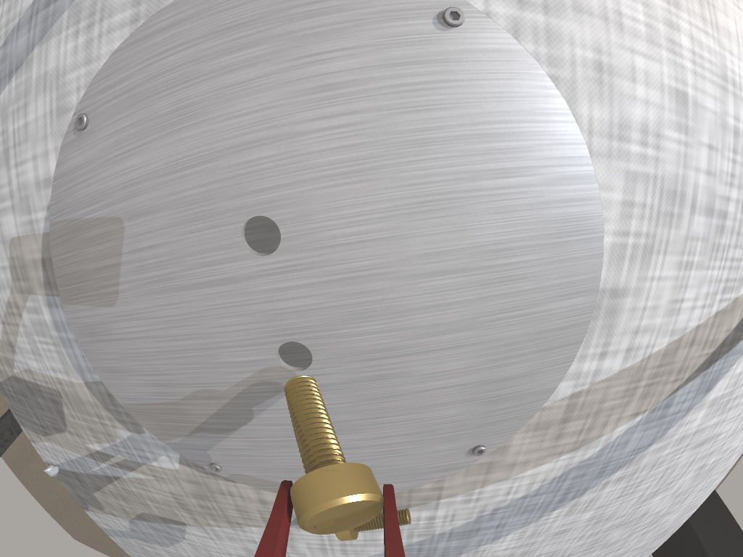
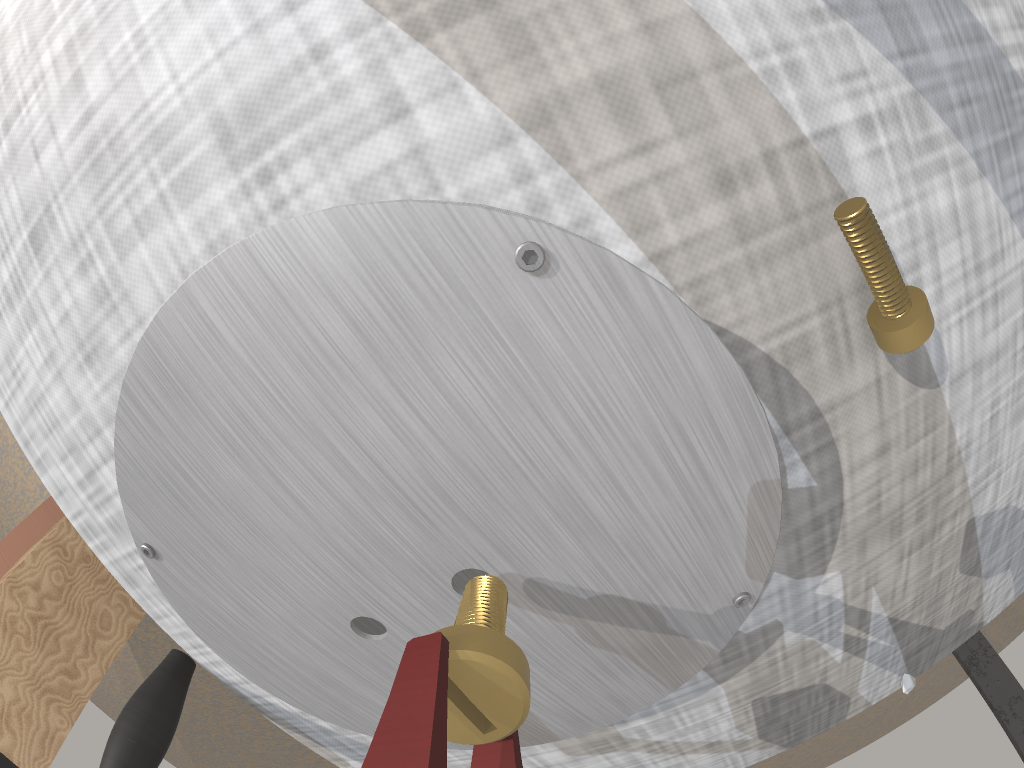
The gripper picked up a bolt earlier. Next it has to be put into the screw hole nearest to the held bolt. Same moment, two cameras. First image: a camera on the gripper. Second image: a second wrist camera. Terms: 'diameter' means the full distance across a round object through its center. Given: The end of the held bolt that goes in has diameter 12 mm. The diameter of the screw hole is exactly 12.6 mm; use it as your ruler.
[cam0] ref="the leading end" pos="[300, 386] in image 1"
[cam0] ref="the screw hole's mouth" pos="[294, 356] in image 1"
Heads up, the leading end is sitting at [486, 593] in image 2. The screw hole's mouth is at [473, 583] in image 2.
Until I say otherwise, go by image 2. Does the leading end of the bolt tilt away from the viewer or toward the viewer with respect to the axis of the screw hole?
away
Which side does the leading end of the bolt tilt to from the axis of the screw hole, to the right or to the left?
right
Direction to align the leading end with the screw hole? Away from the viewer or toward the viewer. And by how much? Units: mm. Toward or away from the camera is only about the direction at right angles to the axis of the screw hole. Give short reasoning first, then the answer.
Image 2: leading end at [486, 593], screw hole at [473, 583]
Image 1: leading end at [300, 386], screw hole at [294, 356]
Let g be the gap along the axis, d the offset away from image 2's camera, and s the offset to the right in image 2
s ≈ 3.9 mm
In image 2 it looks 2.2 mm out along the axis: 0.72 g + 0.69 d - 0.01 s = 2.2
In image 1 it looks 5.1 mm across the axis (right is positive): -0.99 d - 0.17 s = 5.1
Solving: g = 8.7 mm, d = -5.8 mm
Answer: away, 5.8 mm
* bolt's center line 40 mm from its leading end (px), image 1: [333, 490]
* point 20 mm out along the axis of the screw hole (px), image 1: [282, 393]
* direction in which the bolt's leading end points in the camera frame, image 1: [-0.35, -0.47, 0.81]
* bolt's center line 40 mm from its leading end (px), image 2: [470, 677]
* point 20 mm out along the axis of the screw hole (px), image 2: [468, 637]
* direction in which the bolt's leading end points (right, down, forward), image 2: [0.03, 0.00, 1.00]
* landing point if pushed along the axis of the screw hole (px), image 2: [487, 570]
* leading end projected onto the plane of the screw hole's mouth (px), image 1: [304, 371]
